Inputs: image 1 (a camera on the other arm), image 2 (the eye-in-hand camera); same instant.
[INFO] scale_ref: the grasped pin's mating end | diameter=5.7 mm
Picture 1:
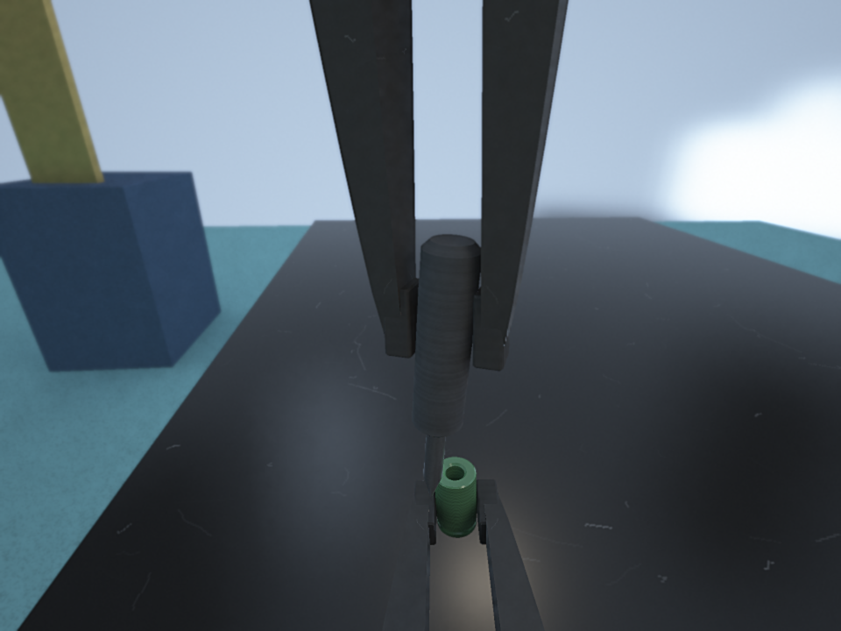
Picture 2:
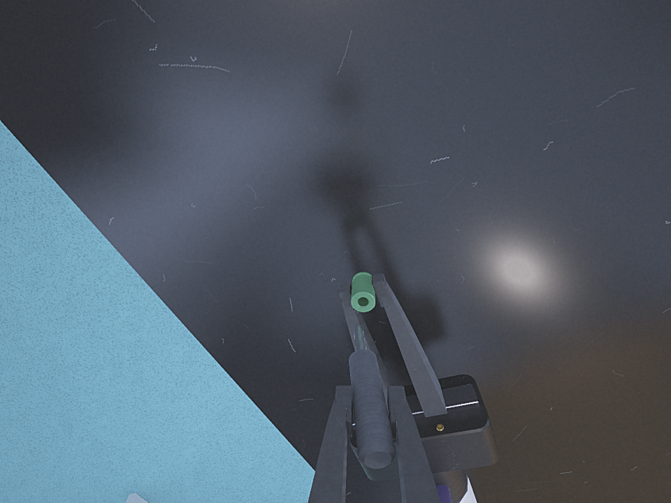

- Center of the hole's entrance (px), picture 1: (454, 471)
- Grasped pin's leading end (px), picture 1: (431, 495)
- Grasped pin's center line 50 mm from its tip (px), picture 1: (442, 356)
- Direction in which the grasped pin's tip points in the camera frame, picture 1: [-0.05, 0.90, 0.43]
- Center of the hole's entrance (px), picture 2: (363, 302)
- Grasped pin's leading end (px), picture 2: (357, 323)
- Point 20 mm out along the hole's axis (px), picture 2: (363, 325)
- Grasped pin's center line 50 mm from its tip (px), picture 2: (367, 392)
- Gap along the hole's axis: 2.1 mm
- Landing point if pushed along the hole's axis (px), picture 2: (357, 321)
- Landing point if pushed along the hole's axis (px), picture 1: (431, 500)
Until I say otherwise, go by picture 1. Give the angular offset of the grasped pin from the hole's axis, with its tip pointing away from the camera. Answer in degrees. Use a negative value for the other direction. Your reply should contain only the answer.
1
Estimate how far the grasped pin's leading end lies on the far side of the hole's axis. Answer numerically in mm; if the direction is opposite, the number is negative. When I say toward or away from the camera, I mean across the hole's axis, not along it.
-11.3
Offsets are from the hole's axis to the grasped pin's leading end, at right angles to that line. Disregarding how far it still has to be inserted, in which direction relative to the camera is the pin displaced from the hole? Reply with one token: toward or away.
toward
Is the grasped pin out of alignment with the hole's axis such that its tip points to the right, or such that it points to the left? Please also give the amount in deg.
Left, 7°
